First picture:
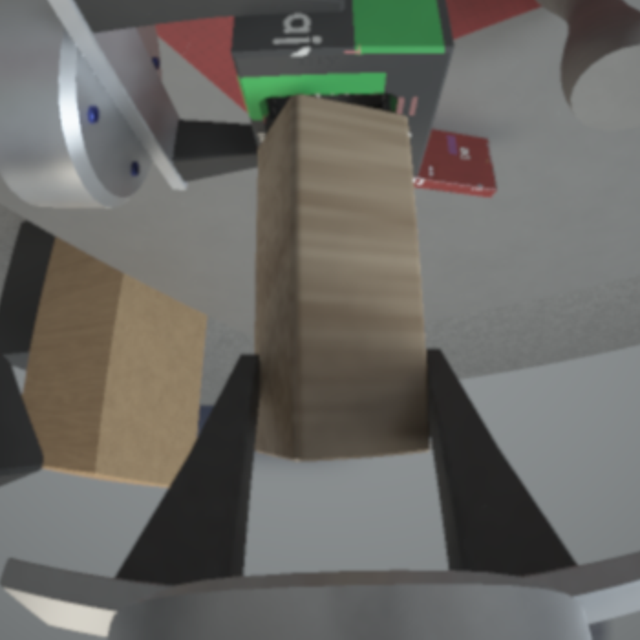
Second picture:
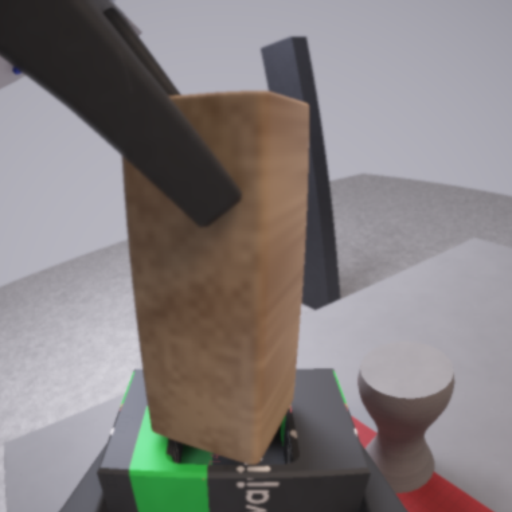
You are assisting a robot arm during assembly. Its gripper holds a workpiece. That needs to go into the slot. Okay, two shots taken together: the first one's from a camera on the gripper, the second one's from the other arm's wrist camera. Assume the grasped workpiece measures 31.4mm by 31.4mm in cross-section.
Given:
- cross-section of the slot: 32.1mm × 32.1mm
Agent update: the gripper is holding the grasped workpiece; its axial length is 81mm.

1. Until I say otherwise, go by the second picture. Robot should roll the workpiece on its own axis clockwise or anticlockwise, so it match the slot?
anticlockwise
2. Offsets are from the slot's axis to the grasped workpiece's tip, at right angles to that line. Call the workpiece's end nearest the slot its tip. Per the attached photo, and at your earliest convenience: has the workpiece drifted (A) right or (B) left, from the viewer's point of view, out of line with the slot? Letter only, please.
B
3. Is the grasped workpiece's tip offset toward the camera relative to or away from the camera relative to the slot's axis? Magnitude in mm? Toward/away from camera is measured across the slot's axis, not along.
Toward, 0.1 mm
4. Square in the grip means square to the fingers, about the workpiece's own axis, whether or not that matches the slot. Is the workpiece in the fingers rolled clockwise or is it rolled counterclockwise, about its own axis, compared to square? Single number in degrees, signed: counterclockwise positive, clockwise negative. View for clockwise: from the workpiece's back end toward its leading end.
-24
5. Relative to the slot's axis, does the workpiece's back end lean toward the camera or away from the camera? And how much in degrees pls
0°
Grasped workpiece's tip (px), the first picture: [329, 132]
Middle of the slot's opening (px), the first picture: [329, 128]
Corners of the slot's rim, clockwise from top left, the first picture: [263, 99], [393, 95], [385, 153], [277, 156]
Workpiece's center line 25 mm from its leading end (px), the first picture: [332, 221]
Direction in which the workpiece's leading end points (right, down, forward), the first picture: [-0.02, -0.93, 0.37]
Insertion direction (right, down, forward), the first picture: [-0.02, -0.93, 0.37]
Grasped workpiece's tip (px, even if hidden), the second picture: [225, 415]
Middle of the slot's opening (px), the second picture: [232, 420]
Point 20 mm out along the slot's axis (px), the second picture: [232, 361]
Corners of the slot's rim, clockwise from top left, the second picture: [182, 388], [283, 388], [295, 459], [169, 459]
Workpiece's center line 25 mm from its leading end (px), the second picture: [224, 337]
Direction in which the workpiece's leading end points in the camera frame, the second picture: [0.01, 0.90, 0.44]
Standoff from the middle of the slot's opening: 2.3 mm
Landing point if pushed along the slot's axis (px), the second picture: [225, 421]
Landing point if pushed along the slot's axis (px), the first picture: [329, 124]
